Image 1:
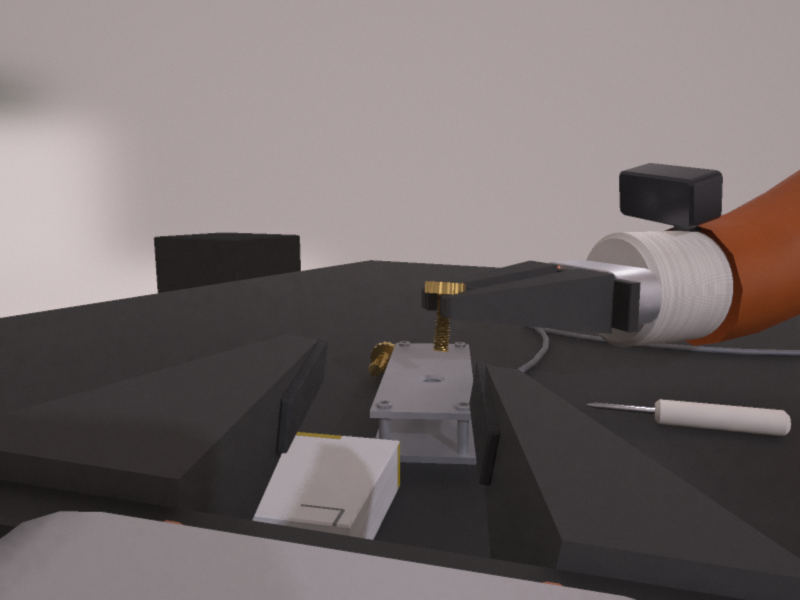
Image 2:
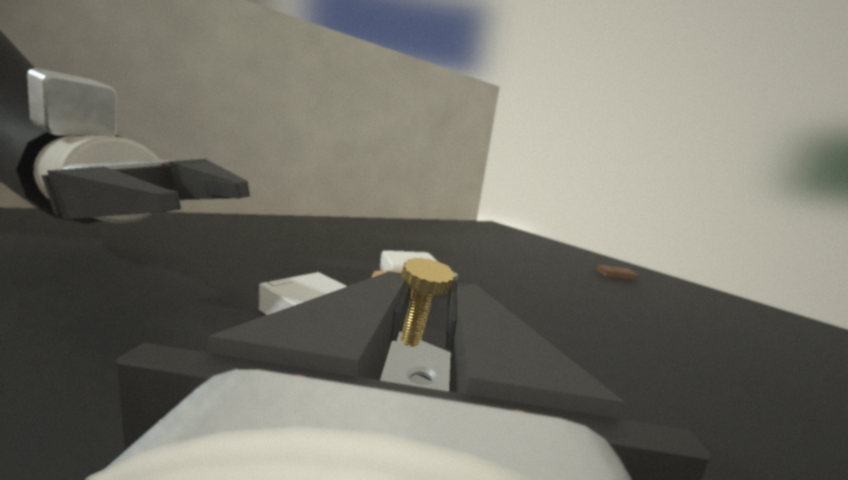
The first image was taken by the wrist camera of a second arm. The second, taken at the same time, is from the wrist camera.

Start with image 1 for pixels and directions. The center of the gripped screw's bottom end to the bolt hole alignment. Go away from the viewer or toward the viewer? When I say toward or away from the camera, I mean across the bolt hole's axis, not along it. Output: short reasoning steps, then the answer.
Image 1: tip at (440, 350), bolt hole at (432, 378)
Image 2: tip at (410, 341), bolt hole at (421, 375)
Let g be the gap along the axis, d the offset away from image 1's camera, and s the offset to the right in image 1
s ≈ 4.0 mm
In image 1 it looks 13.1 mm out along the axis: 0.96 g + 0.29 d = 13.1
In image 2 it looks -6.6 mm across the axis (right is positive): 0.91 d - 0.42 s = -6.6
Solving: g = 15.3 mm, d = -5.4 mm
So: Away
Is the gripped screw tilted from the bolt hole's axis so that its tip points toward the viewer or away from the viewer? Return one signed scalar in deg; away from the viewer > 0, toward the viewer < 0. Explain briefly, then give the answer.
If it were straight, the gripped screw would be seen about 76° from end-on
It's seen about 85° from end-on
Its top leans 85 - 76 = 9° away from the viewer, so its tip points toward the viewer
So: -9
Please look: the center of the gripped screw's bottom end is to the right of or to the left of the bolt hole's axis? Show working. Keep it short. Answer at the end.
Tip at (440, 350), bolt hole at (432, 378)
Gap along the axis ≈ 15.3 mm
Pushed straight in, it lands at (440, 382)
Its miss has a component of 8.3 px to the right
Scale that way ≈ 2.07 px/mm
Offset = 8.3 / 2.07 = 4.0 mm
So: Right
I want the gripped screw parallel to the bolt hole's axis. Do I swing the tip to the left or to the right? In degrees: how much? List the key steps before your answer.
Tip at (440, 350)
30 mm back along its center line: (445, 287)
If it were straight, that would be at (441, 288)
The difference has a component of 4.0 px to the right
At about 2.13 px/mm, that's 4.0 / 2.13 = 1.9 mm
Its top leans asin(1.9 / 30) = 4° that way, so its tip points to the left
So: Right, 4°
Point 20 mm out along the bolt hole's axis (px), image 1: (432, 338)
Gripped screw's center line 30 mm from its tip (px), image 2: (427, 275)
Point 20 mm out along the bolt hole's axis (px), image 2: (428, 331)
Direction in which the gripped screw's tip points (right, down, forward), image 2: [-0.24, 0.90, 0.35]
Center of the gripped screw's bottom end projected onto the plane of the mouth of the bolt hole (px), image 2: (405, 374)
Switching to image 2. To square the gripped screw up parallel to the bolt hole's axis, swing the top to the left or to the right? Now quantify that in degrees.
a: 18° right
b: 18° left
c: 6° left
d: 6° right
c
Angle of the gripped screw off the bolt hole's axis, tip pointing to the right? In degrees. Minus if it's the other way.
-6
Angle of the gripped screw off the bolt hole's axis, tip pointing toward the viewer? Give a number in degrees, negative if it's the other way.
-7
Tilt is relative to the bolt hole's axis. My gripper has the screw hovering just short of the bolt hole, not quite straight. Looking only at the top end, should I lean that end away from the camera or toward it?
Away from the camera.
